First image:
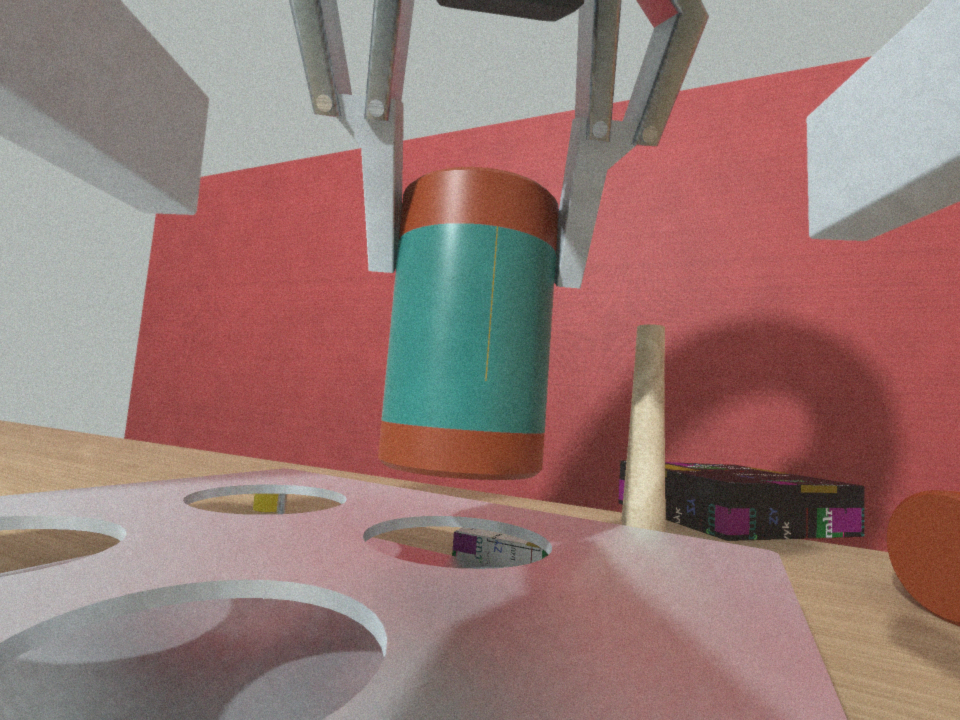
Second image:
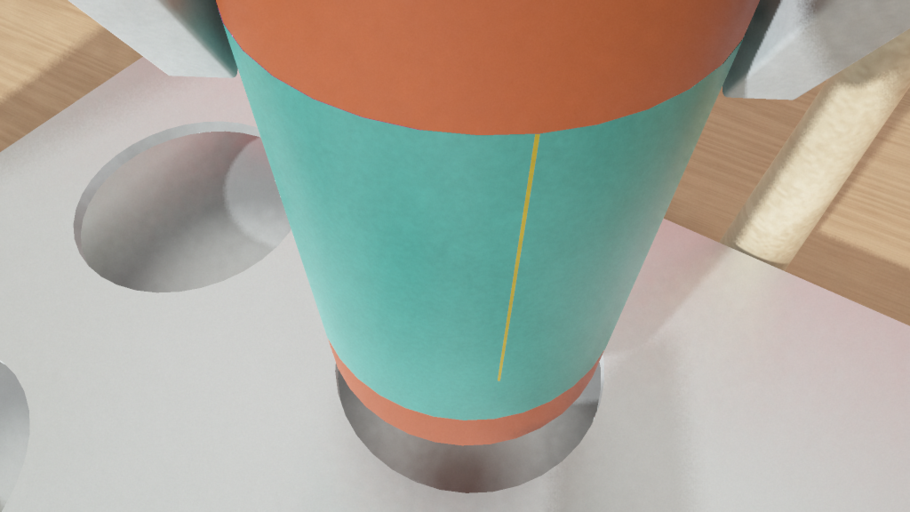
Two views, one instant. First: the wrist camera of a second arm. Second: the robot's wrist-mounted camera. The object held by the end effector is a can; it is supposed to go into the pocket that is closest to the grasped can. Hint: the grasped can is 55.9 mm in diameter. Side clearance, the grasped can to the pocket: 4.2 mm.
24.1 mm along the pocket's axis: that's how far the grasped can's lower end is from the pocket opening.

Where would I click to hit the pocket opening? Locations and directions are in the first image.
[458, 537]
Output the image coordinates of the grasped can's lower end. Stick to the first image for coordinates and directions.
[460, 467]
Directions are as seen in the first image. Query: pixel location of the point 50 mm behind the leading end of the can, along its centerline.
[471, 324]
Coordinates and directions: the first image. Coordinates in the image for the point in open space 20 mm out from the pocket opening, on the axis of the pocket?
[462, 478]
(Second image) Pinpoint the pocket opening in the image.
[469, 354]
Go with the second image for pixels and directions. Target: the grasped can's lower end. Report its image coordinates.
[466, 314]
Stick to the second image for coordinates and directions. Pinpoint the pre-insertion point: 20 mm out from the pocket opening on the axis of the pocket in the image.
[472, 312]
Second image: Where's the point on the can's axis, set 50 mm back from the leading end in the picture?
[474, 133]
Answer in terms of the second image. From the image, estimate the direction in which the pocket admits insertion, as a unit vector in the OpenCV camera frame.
[-0.01, 0.58, 0.81]
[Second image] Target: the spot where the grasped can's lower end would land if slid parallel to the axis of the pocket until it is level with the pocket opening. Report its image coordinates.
[464, 366]
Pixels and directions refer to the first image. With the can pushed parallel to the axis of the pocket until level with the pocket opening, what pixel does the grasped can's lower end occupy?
[454, 539]
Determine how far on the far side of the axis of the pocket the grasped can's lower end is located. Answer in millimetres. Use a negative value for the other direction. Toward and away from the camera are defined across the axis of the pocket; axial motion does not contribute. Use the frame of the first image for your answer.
-3
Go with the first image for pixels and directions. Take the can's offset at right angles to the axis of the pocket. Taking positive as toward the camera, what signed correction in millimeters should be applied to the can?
-3 mm
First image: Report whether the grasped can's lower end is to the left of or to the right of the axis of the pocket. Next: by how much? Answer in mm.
left, 1 mm
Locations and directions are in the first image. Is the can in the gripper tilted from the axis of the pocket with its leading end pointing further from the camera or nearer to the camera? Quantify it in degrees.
0°
